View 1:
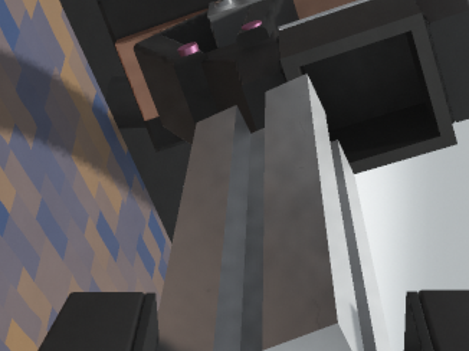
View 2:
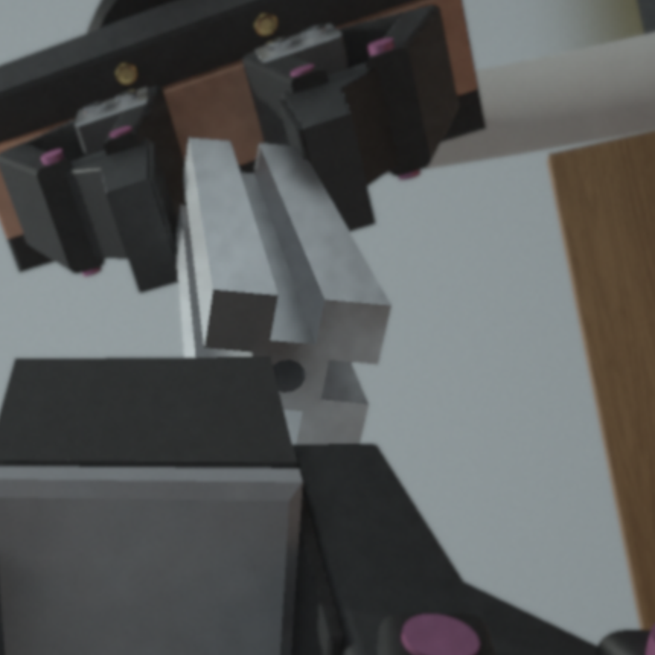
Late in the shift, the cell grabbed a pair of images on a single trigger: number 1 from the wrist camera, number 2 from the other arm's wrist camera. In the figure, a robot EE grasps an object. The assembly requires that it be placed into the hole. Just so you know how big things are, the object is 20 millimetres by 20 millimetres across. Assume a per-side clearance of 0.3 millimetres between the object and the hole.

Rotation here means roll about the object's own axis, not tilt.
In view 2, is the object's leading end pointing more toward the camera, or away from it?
Toward
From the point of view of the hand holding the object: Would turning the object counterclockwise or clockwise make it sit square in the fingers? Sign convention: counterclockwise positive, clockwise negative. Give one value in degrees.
-23
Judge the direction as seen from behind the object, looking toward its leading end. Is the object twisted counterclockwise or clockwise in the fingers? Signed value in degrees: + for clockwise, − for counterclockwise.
-23
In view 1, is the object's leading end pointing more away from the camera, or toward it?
Away
